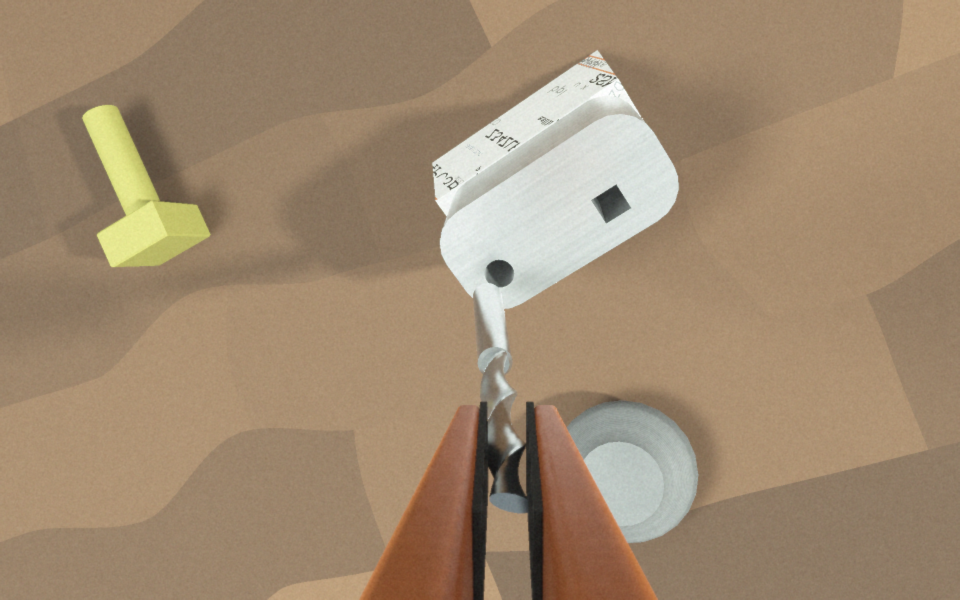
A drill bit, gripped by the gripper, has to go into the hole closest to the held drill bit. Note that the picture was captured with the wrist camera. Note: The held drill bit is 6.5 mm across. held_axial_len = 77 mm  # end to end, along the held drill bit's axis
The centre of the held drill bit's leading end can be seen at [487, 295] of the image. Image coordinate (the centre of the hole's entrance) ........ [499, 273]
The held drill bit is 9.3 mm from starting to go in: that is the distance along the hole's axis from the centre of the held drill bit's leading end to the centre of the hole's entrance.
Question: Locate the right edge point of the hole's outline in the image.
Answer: [514, 275]

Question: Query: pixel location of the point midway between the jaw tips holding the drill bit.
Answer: [507, 444]

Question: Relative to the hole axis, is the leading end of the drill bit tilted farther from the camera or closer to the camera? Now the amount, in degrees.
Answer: 1° farther

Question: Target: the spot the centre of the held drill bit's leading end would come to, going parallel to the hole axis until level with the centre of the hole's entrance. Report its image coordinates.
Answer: [488, 281]

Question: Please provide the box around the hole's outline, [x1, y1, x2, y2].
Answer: [484, 259, 514, 287]

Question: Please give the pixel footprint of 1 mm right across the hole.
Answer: 4.2

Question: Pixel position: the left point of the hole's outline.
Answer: [484, 272]

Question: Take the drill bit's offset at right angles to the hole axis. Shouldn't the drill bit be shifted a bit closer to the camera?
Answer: Yes

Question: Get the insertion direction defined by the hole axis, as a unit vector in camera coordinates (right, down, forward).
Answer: [0.05, -0.37, 0.93]

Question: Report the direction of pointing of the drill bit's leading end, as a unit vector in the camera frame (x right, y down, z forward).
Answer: [-0.04, -0.37, 0.93]

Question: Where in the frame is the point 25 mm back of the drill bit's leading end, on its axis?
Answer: [492, 342]

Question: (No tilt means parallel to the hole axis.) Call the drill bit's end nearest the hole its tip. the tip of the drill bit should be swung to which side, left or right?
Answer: right

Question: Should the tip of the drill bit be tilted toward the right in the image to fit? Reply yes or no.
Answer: yes

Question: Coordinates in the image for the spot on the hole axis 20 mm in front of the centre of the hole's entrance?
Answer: [496, 306]

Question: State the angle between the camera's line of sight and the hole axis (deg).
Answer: 20

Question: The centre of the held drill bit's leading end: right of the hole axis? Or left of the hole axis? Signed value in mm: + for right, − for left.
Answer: -2.3

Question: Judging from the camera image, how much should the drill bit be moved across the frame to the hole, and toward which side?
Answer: 2.3 mm toward the right
